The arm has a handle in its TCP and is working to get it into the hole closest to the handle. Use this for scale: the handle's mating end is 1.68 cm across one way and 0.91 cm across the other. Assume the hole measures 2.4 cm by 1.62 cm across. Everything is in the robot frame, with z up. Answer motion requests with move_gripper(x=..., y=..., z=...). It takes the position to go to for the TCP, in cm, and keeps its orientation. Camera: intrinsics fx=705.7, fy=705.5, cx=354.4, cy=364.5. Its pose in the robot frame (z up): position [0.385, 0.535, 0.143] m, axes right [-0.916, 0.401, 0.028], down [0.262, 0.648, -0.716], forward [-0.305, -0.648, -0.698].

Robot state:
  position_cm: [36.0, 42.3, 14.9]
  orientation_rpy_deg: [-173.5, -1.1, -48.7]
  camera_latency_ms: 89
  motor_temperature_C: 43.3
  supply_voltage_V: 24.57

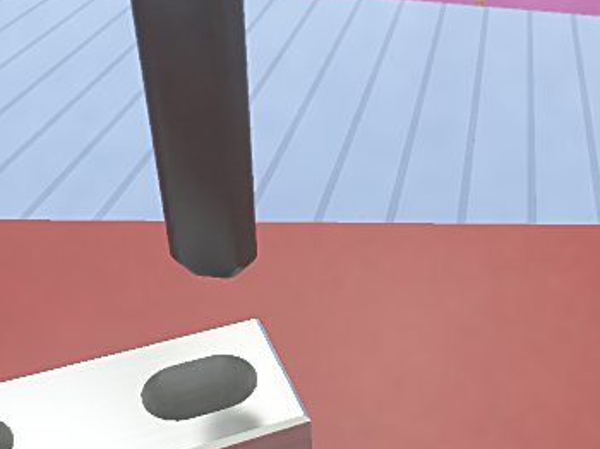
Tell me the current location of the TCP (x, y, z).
[36.0, 42.3, 14.9]
